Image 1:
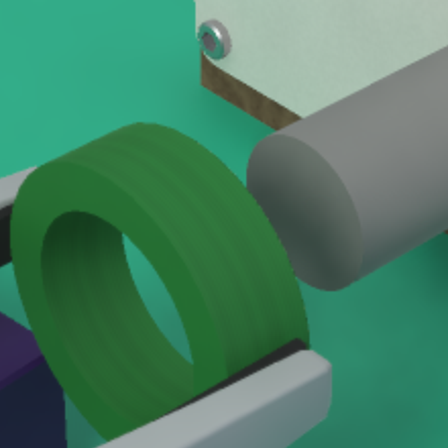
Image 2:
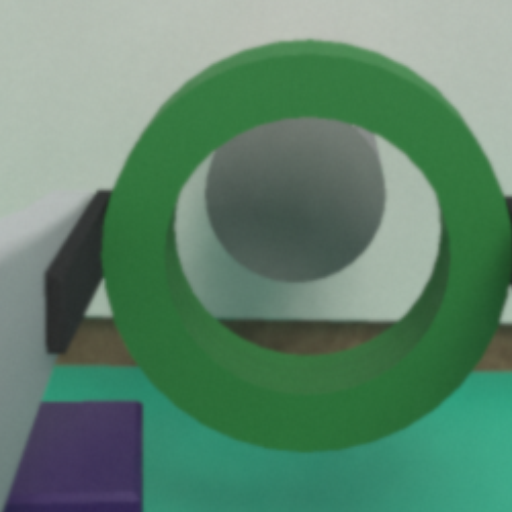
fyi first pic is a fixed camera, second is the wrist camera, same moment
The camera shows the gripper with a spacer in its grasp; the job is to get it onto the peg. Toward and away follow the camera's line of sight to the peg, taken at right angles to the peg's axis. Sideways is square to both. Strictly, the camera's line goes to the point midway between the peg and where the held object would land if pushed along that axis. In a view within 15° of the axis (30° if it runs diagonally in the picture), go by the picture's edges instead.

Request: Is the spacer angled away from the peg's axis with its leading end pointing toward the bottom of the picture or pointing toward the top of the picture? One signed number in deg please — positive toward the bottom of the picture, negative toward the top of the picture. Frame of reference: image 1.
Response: 0
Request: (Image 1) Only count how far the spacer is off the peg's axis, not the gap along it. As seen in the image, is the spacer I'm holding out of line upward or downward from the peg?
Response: downward
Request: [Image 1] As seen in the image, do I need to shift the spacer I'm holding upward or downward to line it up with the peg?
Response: upward
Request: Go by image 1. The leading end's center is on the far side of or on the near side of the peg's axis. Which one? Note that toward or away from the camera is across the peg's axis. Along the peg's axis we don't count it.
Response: Near side
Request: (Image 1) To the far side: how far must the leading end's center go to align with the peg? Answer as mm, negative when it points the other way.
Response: 1
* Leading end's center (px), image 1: (196, 277)
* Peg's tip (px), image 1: (303, 213)
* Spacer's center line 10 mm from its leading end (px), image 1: (127, 314)
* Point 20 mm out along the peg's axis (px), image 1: (174, 282)
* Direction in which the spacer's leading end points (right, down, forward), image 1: [0.74, -0.35, 0.58]
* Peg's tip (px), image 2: (295, 195)
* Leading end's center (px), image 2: (307, 229)
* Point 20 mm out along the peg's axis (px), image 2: (293, 238)
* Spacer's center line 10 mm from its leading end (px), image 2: (307, 253)
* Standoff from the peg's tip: 18 mm
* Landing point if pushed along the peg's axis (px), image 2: (308, 191)
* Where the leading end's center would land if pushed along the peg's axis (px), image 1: (311, 215)
